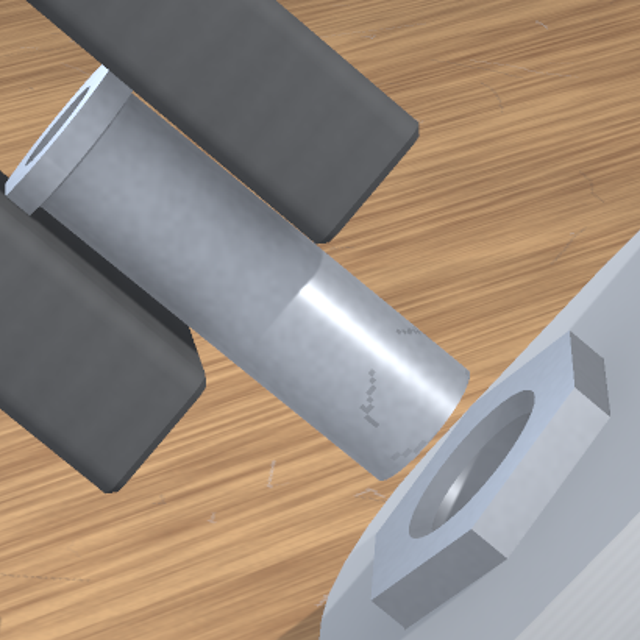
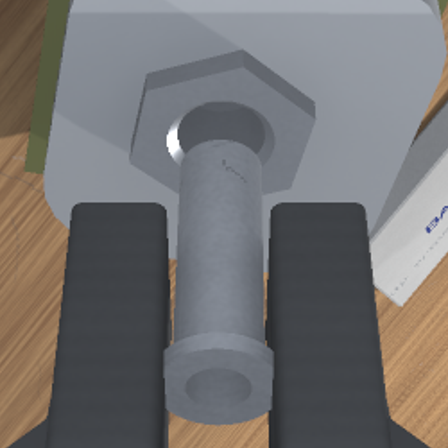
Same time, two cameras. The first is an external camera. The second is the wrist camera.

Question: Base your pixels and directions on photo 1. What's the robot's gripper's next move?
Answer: It's lined up and straight, so push it straight in.
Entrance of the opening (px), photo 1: (471, 463)
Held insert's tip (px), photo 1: (423, 424)
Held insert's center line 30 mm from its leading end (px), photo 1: (72, 138)
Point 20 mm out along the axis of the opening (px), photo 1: (242, 274)
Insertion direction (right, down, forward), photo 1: [0.76, 0.62, 0.19]
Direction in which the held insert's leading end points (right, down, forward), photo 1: [0.77, 0.62, 0.19]
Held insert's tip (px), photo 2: (220, 169)
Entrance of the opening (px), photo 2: (221, 141)
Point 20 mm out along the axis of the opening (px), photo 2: (220, 268)
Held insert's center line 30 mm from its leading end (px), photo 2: (218, 378)
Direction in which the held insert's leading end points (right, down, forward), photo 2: [0.01, -0.74, 0.67]
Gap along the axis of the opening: 4 mm
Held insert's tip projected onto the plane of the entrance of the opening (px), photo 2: (221, 144)
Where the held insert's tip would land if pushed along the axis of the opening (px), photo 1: (472, 465)
